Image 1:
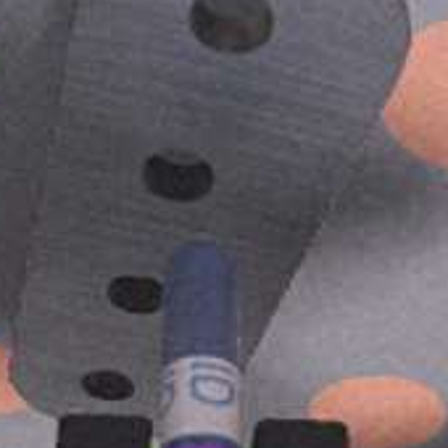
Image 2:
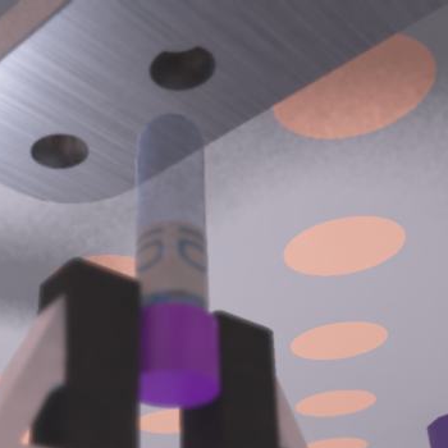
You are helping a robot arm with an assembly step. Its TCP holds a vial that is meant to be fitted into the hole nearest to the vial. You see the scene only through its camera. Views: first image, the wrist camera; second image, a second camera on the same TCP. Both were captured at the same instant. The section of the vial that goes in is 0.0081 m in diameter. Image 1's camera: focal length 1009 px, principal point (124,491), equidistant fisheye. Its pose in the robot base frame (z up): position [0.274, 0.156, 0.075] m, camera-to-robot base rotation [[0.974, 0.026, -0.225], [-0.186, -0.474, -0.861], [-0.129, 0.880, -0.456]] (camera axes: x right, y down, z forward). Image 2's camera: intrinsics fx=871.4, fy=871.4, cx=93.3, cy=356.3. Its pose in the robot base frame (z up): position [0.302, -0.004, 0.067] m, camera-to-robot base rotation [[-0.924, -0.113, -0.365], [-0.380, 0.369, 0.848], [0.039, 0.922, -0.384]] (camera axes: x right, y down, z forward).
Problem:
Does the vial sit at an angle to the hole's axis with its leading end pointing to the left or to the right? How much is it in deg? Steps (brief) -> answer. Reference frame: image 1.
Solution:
Leading end at (199,248)
20 mm back along its center line: (201,399)
If it were straight, that would be at (182,396)
The difference has a component of 19.2 px to the right
At about 9.9 px/mm, that's 19.2 / 9.9 = 1.9 mm
Its back end leans asin(1.9 / 20) = 5° that way, so its leading end points to the left
Final answer: 5° left
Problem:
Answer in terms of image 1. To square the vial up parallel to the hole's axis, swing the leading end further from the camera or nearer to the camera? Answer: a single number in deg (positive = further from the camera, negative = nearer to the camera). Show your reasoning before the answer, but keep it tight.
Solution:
If it were straight, the vial would be seen about 49° from end-on
It's seen about 50° from end-on
Its back end leans 50 - 49 = 1° further from the camera, so its leading end points nearer to the camera
Final answer: 1
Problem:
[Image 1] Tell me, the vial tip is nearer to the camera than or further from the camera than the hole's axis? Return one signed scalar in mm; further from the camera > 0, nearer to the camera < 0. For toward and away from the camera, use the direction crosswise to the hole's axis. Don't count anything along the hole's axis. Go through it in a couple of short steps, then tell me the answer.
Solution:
Image 1: leading end at (199,248), hole at (177,176)
Image 2: leading end at (170,122), hole at (182,68)
Let g be the gap along the axis, d the offset away from image 1's camera, and s the offset to the right in image 1
s ≈ 3.5 mm
In image 1 it looks 7.7 mm out along the axis: 0.7 g + 0.71 d - 0.01 s = 7.7
In image 2 it looks 6.1 mm out along the axis: 0.76 g - 0.46 d - 0.45 s = 6.1
Solving: g = 10.5 mm, d = 0.6 mm
Final answer: 0.6
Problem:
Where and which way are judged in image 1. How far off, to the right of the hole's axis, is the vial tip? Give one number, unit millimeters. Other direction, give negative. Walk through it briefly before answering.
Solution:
Leading end at (199,248), hole at (177,176)
Gap along the axis ≈ 10.4 mm
Pushed straight in, it lands at (207,183)
Its miss has a component of 29.9 px to the right
Scale that way ≈ 8.48 px/mm
Offset = 29.9 / 8.48 = 3.5 mm
Final answer: 3.5
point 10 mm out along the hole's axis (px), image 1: (169,238)
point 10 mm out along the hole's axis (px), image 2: (188,131)
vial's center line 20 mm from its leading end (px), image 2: (171,260)
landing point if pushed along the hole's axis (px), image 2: (164,55)
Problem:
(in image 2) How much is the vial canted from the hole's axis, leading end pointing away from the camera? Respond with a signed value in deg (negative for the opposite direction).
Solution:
4
